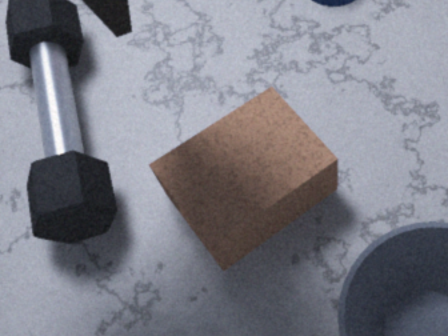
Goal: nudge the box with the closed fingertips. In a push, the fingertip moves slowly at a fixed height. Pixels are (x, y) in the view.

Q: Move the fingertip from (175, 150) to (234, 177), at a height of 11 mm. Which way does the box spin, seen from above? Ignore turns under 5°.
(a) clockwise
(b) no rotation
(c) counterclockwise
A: b
